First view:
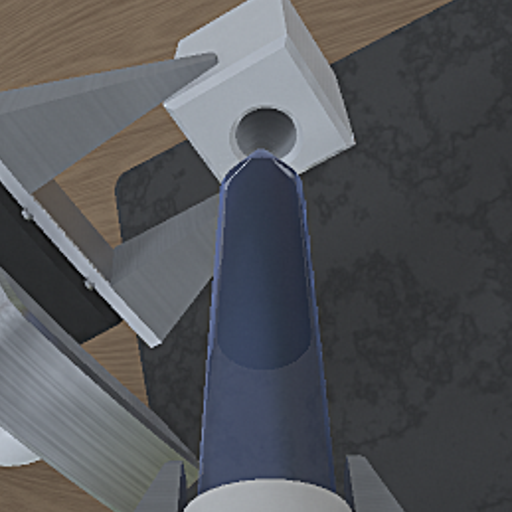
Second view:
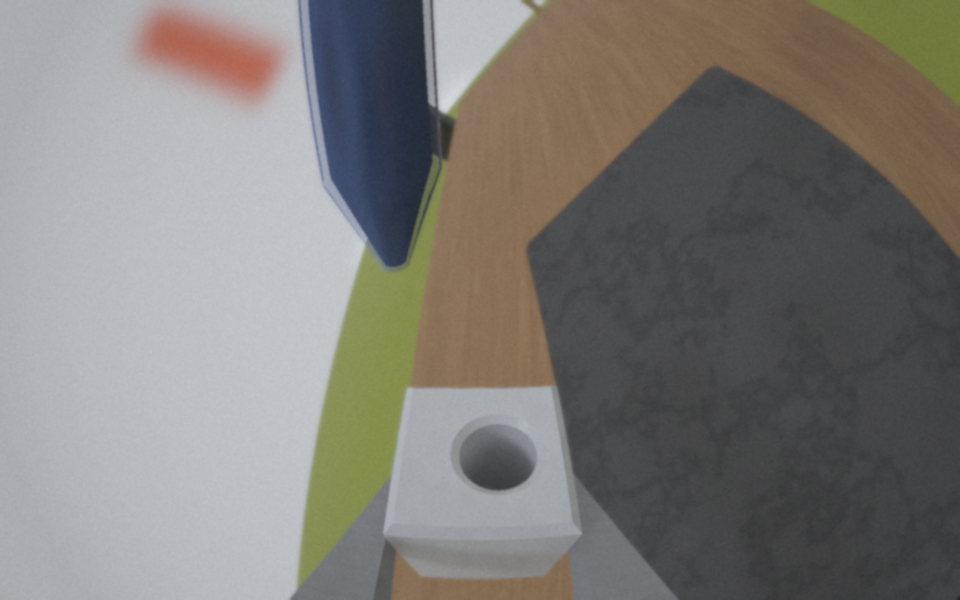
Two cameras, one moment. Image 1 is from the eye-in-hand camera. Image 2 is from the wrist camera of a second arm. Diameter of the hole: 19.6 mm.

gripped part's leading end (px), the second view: [395, 265]
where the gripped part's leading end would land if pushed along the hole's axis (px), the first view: [257, 79]
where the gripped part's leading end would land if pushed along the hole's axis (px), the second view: [426, 424]
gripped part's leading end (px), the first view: [261, 157]
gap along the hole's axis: 48 mm
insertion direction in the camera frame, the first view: [-0.01, -0.42, 0.91]
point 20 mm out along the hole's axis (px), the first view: [268, 170]
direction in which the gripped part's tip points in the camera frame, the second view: [0.03, 0.81, 0.59]

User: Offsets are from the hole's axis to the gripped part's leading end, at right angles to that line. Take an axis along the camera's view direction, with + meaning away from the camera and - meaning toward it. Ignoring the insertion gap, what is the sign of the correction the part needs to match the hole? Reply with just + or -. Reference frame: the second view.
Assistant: -

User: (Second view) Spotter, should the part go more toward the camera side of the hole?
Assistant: Yes
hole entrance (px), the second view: [498, 452]
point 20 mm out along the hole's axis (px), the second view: [501, 404]
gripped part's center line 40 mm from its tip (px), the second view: [366, 20]
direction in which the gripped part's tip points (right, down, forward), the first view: [0.00, -0.42, 0.91]
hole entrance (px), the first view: [266, 138]
